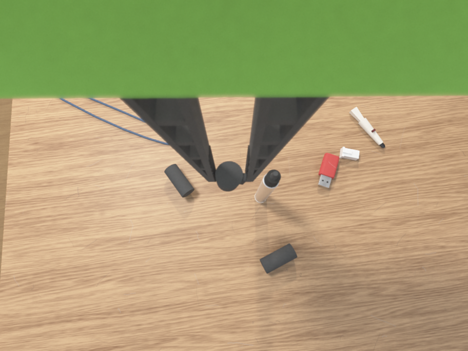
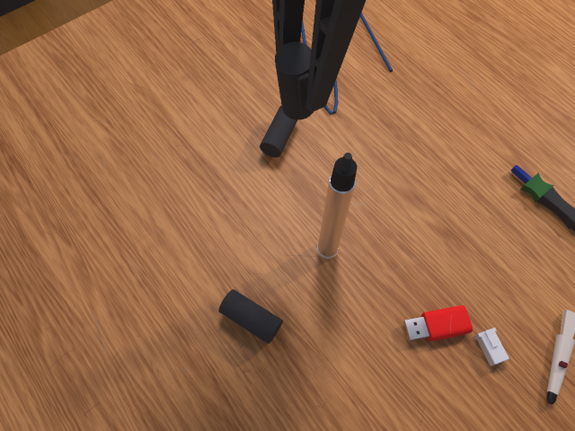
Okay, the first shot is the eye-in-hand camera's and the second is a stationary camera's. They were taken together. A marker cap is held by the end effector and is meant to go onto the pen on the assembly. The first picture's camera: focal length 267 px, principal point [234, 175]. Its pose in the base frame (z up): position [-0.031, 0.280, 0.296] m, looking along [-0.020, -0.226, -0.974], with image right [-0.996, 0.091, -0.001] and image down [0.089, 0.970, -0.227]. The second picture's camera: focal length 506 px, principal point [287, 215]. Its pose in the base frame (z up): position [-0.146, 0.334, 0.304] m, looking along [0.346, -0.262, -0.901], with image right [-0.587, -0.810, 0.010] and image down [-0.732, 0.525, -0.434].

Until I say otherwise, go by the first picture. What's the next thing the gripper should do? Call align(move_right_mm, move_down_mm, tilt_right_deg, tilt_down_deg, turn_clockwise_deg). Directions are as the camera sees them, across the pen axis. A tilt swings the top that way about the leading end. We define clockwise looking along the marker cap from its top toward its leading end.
align(33.7, -5.4, -3, -7, 0)
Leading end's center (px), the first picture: [227, 180]
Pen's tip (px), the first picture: [275, 173]
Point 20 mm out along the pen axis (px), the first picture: [280, 166]
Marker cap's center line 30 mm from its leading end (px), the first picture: [228, 175]
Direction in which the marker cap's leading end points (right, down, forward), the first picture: [-0.04, 0.11, 0.99]
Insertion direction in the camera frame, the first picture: [0.00, 0.23, 0.97]
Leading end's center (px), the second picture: [298, 105]
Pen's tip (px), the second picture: [348, 155]
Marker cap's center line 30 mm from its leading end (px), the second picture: [295, 65]
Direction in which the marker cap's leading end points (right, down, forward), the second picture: [0.07, 0.34, 0.94]
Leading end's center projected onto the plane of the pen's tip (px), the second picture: [298, 108]
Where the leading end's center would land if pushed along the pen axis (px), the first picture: [227, 180]
